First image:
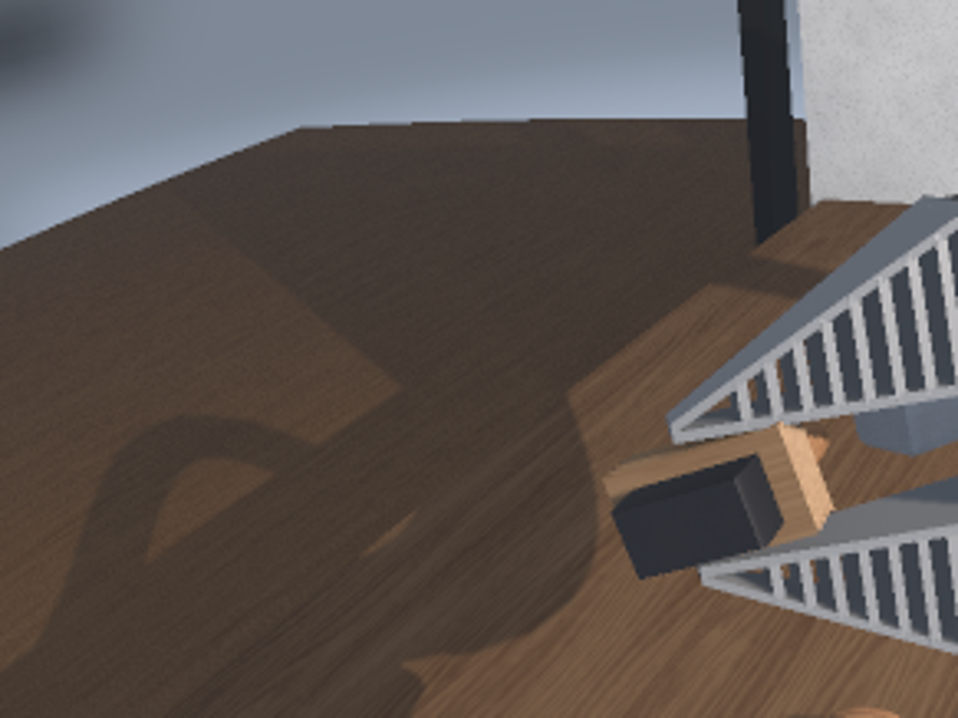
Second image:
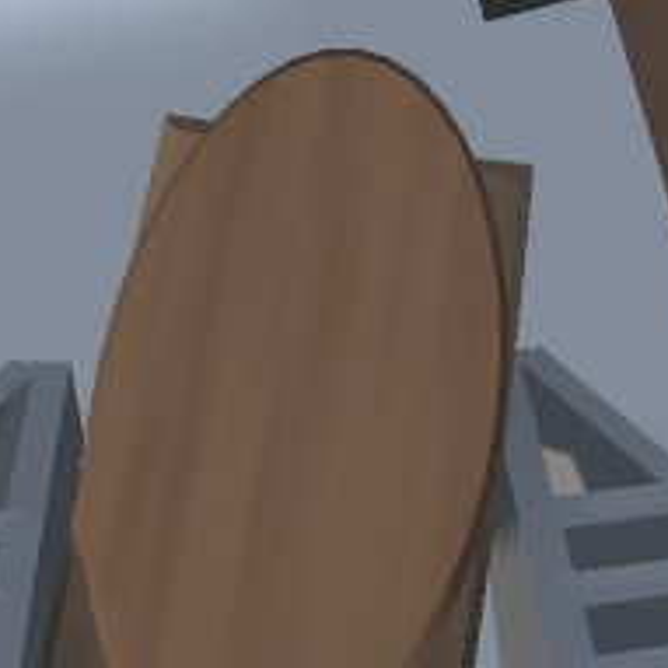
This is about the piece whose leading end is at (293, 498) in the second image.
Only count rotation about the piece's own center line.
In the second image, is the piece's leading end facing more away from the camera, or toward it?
Away
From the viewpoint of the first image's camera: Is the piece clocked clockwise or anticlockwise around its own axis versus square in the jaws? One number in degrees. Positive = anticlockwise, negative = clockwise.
11
